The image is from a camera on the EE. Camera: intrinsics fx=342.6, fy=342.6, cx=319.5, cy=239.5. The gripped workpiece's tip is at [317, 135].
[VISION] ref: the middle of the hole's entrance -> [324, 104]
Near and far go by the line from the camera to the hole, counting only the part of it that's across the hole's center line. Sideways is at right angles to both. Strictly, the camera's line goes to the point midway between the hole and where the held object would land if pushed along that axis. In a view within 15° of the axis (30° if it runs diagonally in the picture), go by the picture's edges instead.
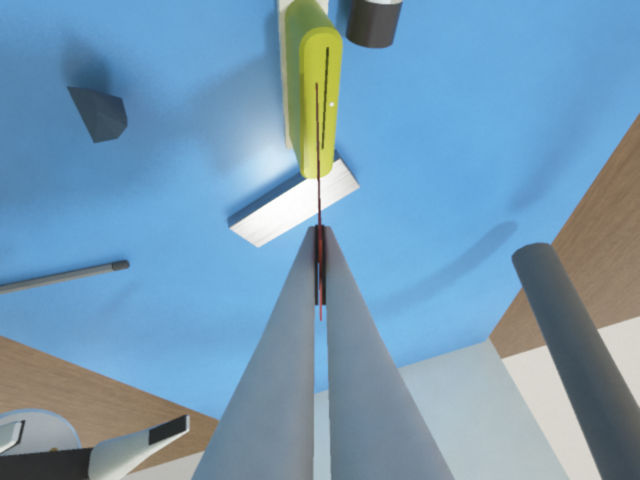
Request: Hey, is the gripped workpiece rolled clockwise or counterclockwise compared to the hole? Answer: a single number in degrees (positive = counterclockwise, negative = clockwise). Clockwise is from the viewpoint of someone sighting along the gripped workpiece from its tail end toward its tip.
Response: 3
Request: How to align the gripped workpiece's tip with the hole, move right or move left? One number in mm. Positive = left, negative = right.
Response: -9.3
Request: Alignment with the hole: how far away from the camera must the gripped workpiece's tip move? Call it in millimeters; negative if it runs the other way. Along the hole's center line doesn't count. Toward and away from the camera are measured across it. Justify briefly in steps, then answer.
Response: Tip at [317, 135], hole at [324, 104]
Gap along the axis ≈ 12.6 mm
Pushed straight in, it lands at [311, 120]
Its miss has a component of 8.7 px farther from the camera
Scale that way ≈ 1.72 px/mm
Offset = 8.7 / 1.72 = 5.1 mm
Final answer: -5.1
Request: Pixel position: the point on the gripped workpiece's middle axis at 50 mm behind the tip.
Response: [318, 210]
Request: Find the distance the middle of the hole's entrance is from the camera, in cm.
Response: 18.5 cm
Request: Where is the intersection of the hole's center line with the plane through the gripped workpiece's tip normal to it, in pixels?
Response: [331, 118]
